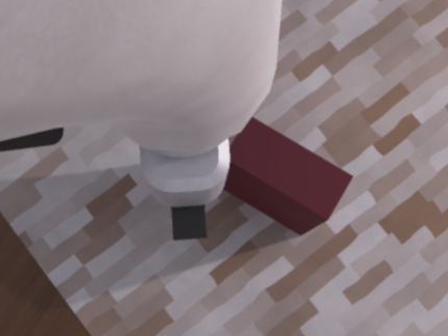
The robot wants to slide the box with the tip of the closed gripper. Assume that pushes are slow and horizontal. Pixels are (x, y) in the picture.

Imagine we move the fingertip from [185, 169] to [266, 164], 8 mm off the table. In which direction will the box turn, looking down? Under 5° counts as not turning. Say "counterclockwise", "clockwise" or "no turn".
clockwise
